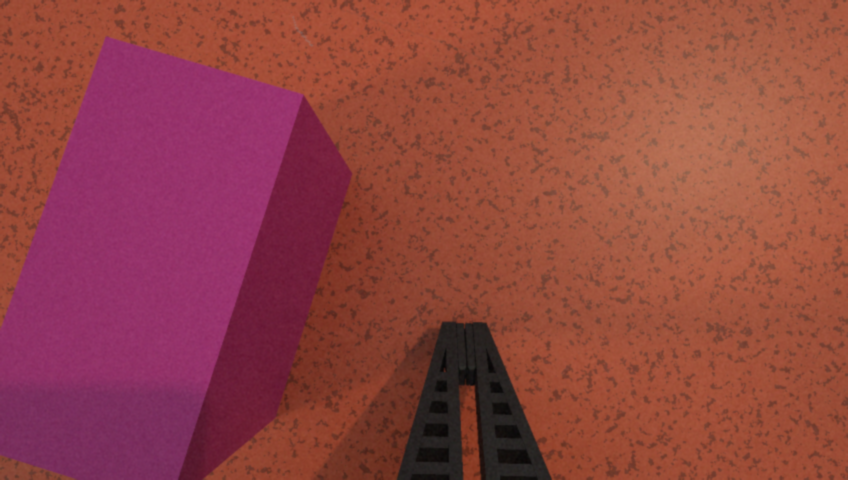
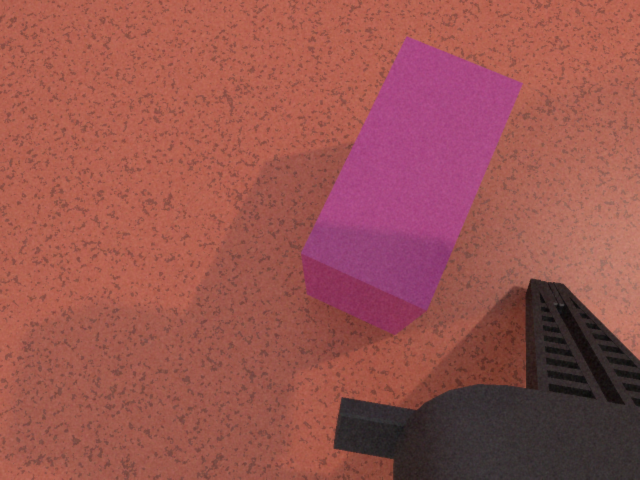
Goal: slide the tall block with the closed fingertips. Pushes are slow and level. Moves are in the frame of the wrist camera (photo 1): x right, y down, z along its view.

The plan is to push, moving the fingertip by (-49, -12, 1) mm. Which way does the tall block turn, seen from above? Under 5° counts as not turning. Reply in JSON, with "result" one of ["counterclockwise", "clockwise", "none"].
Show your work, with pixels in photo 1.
The push goes from (463, 331) to (271, 282).
In photo 1, it goes mostly left.
The center of mass is at (210, 271). Projected to the push's height, it's at (248, 274).
The push's line passes through the center of mass.
Pushing left, through the center of mass, slides it with almost no turn.
Answer: {"result": "none"}
